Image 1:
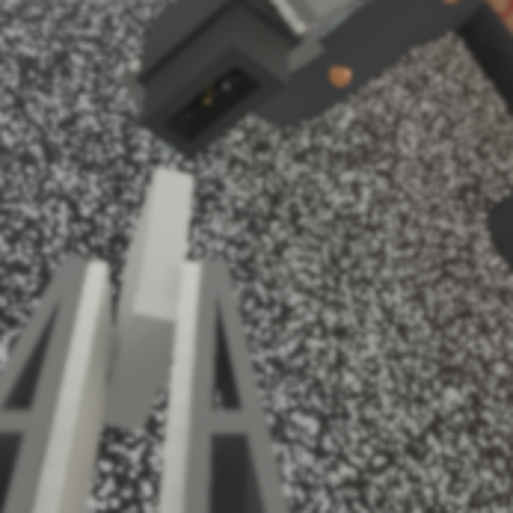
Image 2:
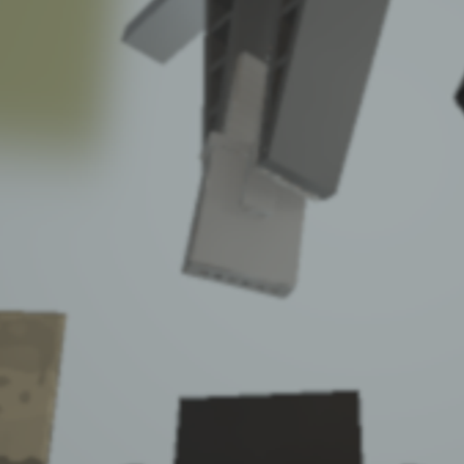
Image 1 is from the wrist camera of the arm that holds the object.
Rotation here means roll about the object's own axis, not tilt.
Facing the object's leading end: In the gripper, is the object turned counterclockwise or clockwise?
Counterclockwise
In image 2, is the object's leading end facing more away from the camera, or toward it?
Toward
